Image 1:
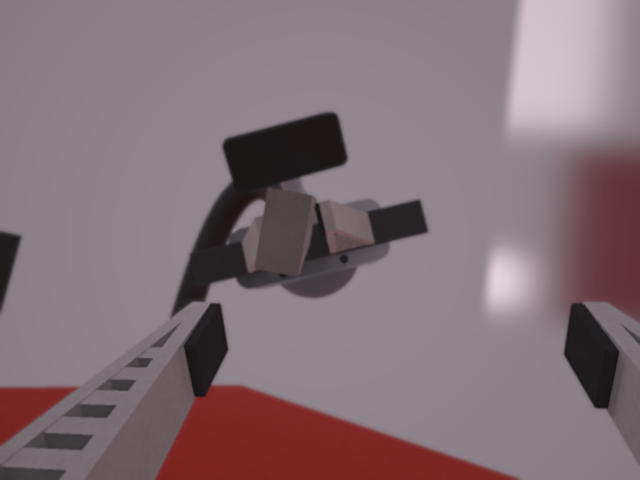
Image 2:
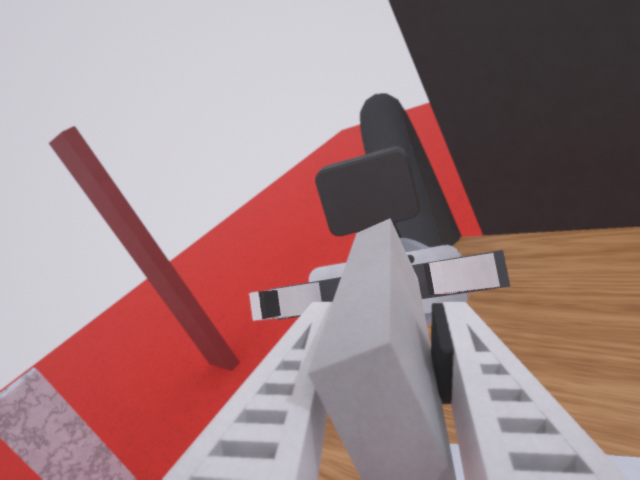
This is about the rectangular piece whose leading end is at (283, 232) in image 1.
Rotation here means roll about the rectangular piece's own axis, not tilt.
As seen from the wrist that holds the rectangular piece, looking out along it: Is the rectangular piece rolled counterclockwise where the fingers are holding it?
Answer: Yes
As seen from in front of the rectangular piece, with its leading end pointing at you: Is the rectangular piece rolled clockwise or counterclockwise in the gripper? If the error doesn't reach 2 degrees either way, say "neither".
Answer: Clockwise
